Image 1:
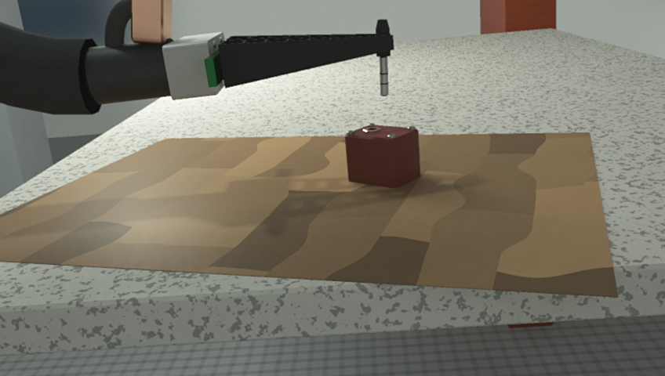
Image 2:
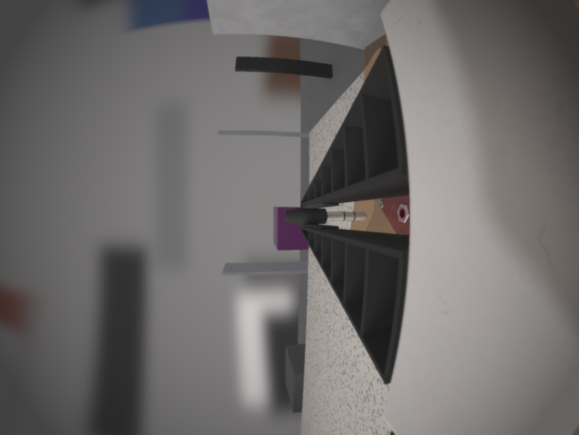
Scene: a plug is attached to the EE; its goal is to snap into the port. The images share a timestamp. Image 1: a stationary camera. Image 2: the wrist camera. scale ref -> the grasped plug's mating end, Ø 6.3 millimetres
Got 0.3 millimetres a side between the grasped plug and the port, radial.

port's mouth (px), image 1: (372, 129)
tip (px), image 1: (384, 95)
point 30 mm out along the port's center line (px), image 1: (369, 90)
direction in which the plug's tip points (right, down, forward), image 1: [0.05, 0.95, 0.30]
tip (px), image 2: (365, 216)
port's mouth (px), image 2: (402, 213)
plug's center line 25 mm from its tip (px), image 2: (332, 216)
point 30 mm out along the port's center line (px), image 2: (366, 213)
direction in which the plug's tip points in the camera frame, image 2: [0.99, 0.00, 0.13]
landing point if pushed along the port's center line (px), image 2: (393, 216)
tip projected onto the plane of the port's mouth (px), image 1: (386, 127)

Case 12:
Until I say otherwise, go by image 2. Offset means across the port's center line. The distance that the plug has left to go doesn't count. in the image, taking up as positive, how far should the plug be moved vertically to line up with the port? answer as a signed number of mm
+2.1 mm

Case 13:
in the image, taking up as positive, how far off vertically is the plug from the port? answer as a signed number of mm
-2.1 mm

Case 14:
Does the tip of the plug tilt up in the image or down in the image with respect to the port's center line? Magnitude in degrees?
0°

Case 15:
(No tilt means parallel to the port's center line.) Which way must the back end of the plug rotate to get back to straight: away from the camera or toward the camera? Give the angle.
Toward the camera, 2°

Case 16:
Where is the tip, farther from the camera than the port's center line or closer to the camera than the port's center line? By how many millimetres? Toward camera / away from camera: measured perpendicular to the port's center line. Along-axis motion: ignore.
11.4 mm farther

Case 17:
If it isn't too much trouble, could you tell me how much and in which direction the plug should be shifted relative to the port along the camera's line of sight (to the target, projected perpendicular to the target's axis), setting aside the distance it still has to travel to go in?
11.4 mm toward the camera
